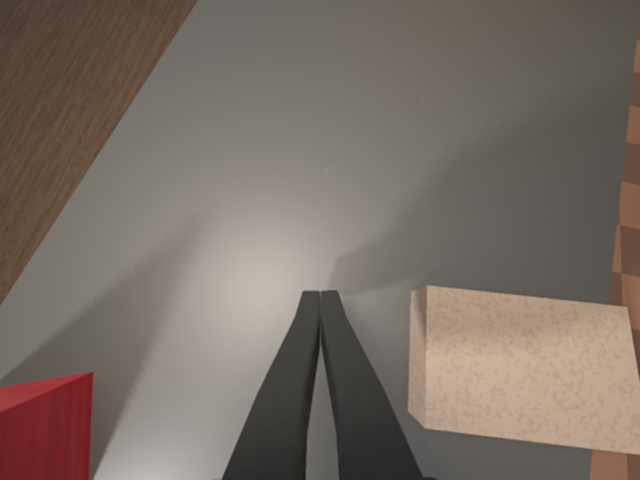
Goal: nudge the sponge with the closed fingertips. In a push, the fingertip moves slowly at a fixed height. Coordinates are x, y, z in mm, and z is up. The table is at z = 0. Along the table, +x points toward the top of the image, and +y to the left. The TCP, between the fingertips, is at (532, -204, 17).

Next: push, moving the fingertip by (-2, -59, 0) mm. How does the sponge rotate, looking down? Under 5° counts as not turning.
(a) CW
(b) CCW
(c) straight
a
